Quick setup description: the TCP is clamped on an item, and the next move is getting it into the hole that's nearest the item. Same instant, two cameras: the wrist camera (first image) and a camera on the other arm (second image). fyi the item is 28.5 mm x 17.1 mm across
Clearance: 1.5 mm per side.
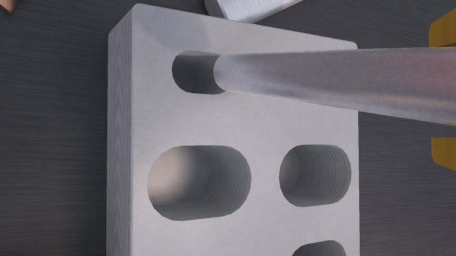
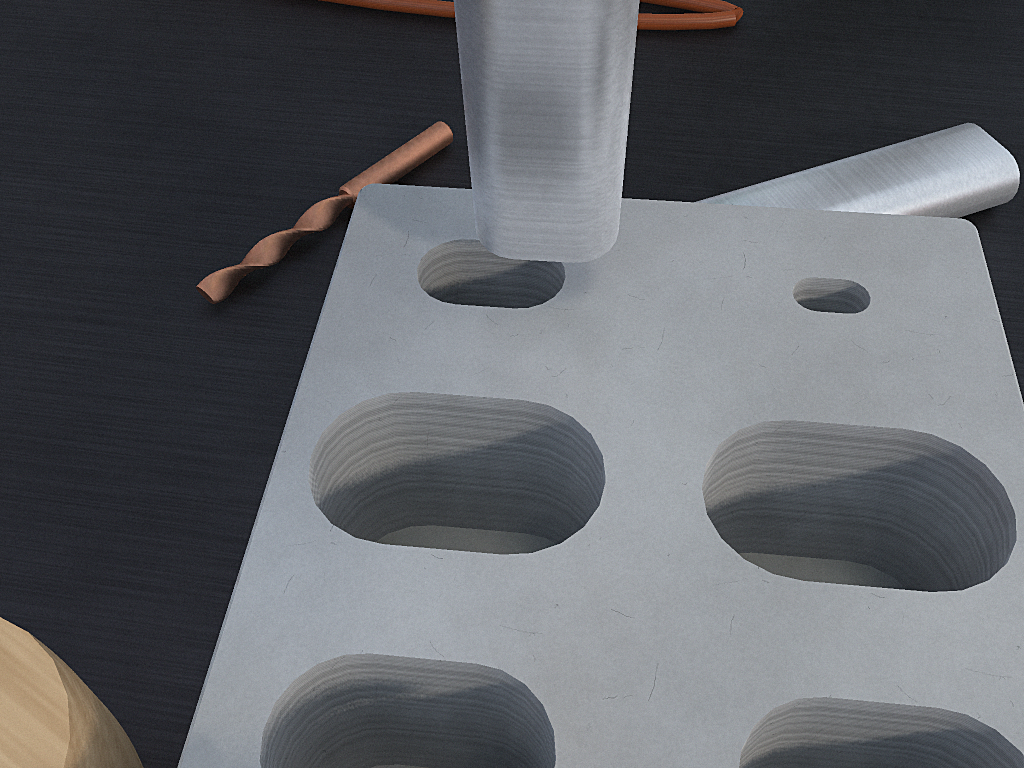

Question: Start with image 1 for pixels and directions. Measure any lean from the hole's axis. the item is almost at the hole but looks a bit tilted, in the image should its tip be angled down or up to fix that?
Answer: its tip should be angled down.
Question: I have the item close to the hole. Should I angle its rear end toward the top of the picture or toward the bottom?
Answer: Top
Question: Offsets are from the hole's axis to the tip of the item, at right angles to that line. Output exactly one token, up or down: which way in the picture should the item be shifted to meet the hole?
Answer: up
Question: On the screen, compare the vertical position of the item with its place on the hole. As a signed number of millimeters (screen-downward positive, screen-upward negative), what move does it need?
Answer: -5.2 mm
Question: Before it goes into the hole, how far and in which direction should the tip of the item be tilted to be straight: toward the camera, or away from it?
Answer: 4° toward the camera
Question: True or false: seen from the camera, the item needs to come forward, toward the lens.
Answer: True
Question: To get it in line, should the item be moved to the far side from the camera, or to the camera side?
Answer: To the camera side, 10.7 mm.
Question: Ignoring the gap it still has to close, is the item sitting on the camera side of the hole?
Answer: No
